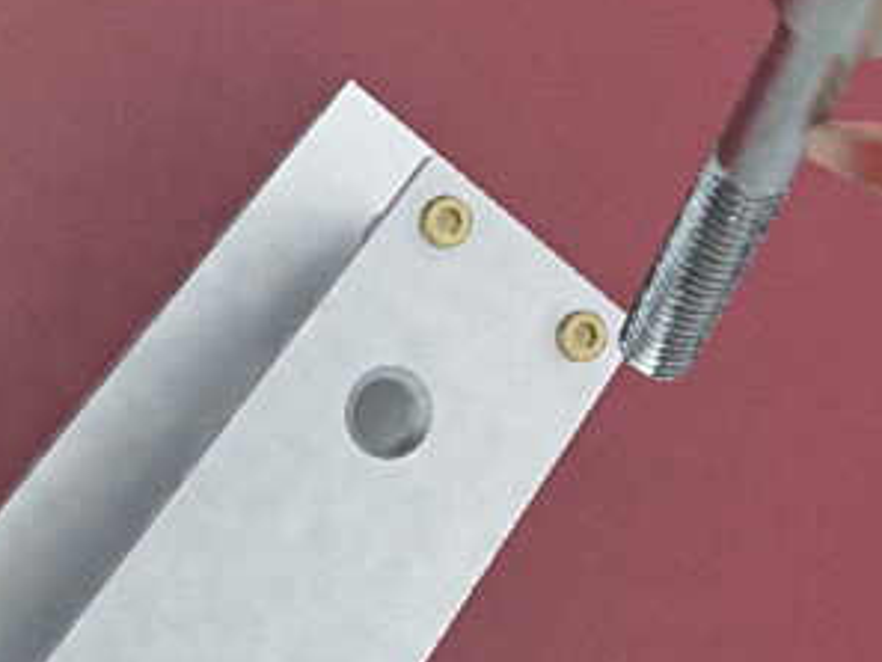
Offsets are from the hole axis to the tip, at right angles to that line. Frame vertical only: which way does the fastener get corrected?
Toward the bottom
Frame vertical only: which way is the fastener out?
Toward the top
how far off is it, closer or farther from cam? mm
closer, 3.8 mm
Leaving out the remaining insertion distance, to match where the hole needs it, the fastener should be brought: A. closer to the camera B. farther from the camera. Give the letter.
B
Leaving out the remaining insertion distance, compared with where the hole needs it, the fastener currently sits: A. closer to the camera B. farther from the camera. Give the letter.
A
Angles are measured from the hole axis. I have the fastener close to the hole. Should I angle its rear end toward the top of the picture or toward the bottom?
Bottom
